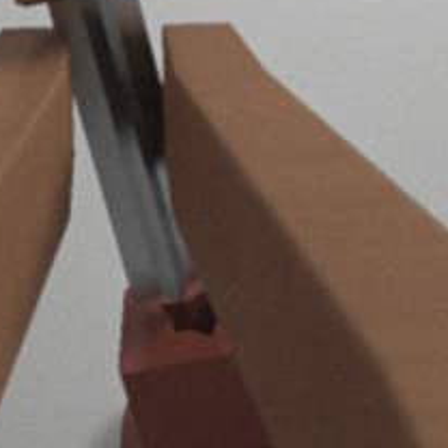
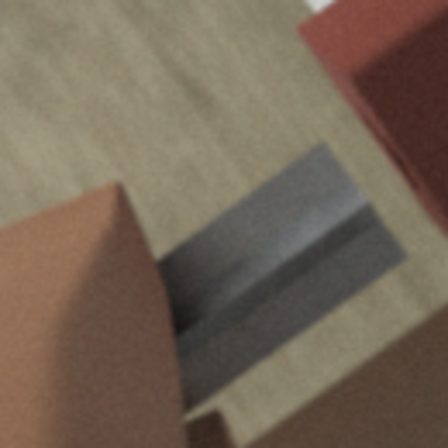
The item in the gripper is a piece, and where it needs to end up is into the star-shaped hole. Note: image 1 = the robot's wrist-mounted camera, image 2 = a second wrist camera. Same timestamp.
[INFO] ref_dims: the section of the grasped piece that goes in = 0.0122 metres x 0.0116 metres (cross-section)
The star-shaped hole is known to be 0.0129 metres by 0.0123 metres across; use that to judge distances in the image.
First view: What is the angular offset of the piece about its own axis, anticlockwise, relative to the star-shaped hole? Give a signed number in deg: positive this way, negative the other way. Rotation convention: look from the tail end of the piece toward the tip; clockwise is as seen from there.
-2
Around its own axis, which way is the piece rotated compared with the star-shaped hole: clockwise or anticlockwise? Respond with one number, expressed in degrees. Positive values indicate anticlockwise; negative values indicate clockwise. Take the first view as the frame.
-2
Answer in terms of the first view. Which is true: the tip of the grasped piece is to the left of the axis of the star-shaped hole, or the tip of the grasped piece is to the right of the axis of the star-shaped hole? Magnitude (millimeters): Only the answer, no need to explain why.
left, 2.4 mm
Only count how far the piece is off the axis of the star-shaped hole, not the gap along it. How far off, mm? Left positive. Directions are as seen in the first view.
2.4 mm
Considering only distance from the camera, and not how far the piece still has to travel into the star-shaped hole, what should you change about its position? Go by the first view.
Move it closer to the camera
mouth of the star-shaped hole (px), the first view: [196, 313]
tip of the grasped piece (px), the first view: [169, 281]
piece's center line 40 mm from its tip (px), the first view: [98, 26]
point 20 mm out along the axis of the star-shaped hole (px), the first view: [161, 188]
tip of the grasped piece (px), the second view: [364, 197]
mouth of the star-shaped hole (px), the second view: [392, 154]
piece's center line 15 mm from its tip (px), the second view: [220, 300]
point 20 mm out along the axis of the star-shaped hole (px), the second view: [195, 295]
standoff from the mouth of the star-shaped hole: 3.9 mm
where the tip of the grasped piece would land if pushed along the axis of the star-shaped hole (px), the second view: [401, 171]
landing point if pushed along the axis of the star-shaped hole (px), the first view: [176, 304]
